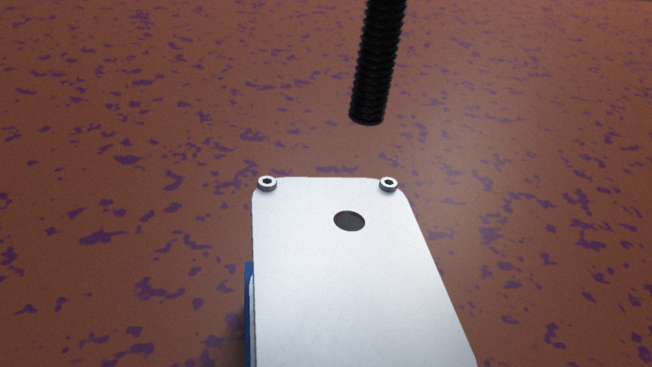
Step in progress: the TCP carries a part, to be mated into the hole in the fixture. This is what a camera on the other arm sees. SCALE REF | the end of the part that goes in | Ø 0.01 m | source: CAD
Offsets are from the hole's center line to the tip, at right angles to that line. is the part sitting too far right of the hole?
no
